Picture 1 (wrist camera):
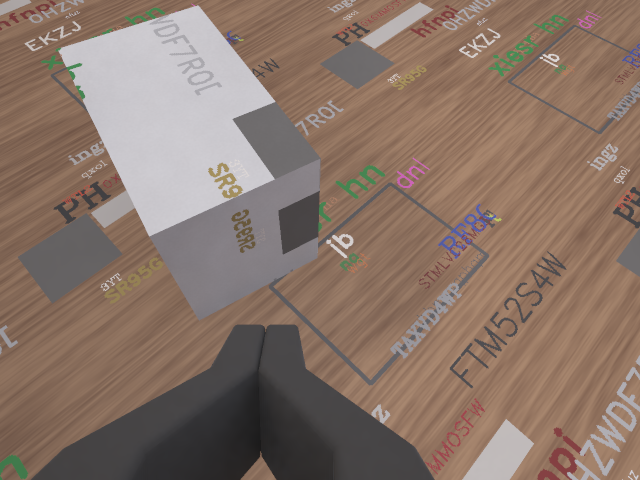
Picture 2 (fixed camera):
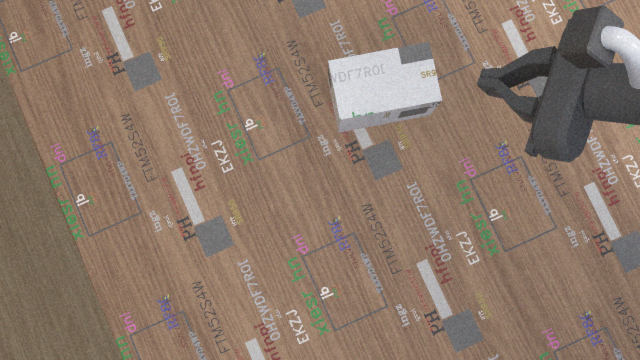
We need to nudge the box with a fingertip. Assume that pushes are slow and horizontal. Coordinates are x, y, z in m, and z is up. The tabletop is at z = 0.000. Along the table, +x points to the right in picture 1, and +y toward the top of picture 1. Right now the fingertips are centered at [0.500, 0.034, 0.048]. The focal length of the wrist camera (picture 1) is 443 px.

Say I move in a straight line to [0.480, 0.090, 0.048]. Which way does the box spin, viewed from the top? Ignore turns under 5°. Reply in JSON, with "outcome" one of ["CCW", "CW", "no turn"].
{"outcome": "no turn"}

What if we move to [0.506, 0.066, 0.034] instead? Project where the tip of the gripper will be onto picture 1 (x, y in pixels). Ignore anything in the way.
[297, 271]

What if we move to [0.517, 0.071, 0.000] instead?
[330, 303]

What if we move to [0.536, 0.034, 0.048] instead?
[419, 368]
